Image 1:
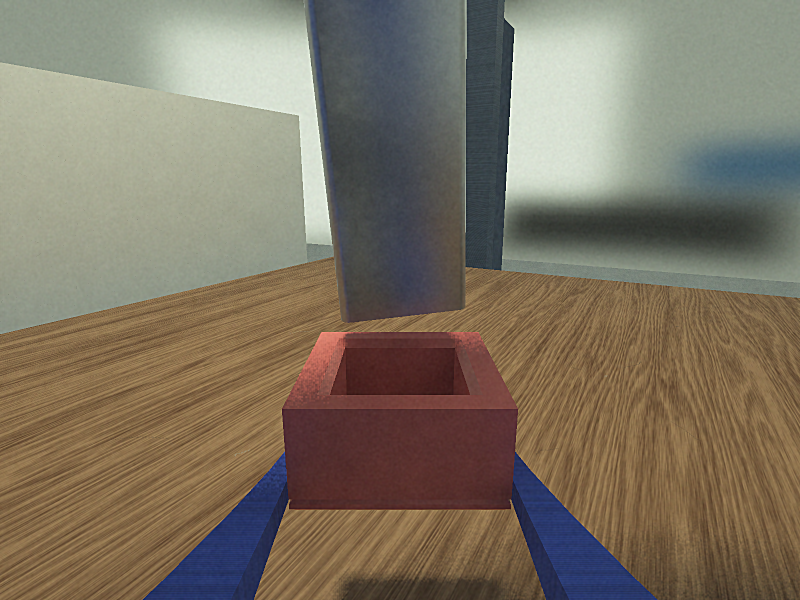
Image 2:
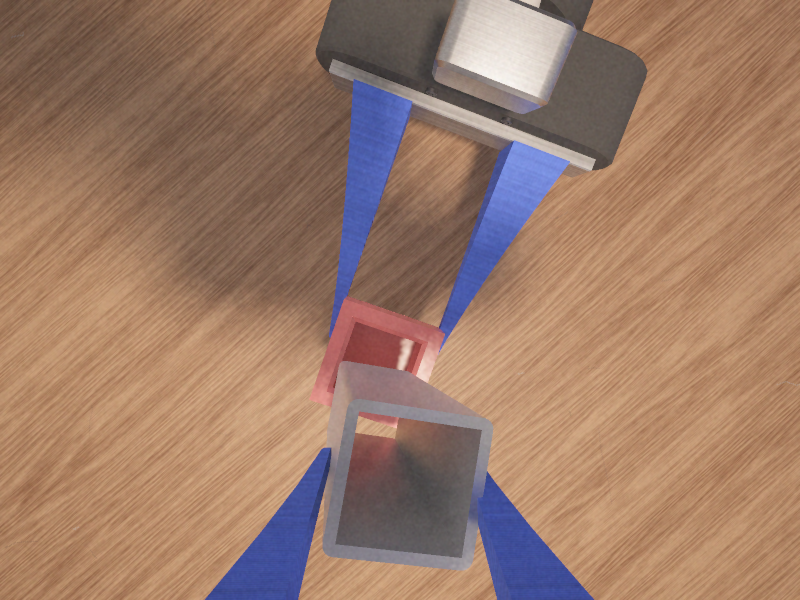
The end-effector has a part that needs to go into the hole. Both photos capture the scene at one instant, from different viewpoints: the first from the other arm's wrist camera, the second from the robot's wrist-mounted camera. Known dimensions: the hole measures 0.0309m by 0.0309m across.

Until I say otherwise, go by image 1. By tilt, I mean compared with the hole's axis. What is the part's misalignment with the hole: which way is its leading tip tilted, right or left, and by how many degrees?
Right, 3.2 degrees
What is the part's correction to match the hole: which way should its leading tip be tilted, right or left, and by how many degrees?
Left, 3.2 degrees
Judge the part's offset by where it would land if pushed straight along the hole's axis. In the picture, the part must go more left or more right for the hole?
More right
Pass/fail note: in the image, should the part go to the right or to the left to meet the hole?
To the right
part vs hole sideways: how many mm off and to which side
0.9 mm, left
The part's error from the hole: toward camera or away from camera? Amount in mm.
Away from camera, 11.9 mm.
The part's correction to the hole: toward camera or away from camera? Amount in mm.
Toward camera, 11.9 mm.
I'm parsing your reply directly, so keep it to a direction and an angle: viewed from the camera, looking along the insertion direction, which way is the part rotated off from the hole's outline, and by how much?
counterclockwise 8.6°
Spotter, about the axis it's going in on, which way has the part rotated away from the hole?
Counterclockwise
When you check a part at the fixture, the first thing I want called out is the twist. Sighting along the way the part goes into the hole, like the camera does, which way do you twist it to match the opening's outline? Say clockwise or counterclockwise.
clockwise
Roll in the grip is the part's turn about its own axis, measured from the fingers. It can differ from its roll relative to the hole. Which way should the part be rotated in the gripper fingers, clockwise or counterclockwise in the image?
Counterclockwise
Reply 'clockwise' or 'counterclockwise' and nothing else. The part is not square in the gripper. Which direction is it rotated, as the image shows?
clockwise
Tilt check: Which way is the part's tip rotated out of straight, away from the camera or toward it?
The tip is rotated 8.3° away from the camera.
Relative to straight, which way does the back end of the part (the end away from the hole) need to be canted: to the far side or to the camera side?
Far side
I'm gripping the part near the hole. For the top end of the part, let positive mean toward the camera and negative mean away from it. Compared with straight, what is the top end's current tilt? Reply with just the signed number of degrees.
8.3
